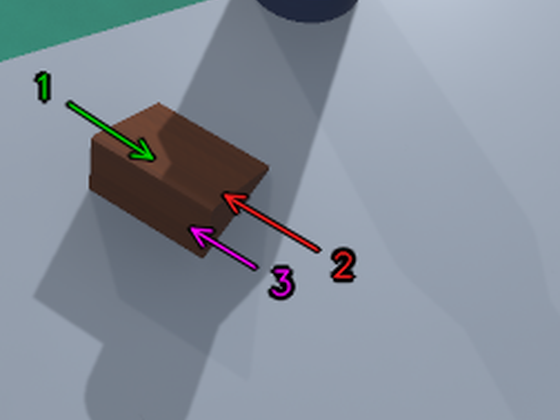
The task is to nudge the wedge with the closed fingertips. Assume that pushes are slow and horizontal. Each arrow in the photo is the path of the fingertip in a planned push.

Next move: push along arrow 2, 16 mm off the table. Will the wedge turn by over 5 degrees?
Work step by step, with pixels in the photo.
The push goes from (317, 249) to (225, 195).
In the photo, it goes mostly left.
The center of mass is at (172, 174). Projected to the push's height, it's at (173, 166).
The push's line passes through the center of mass.
Pushing left, through the center of mass, slides it with almost no turn.
Answer: No
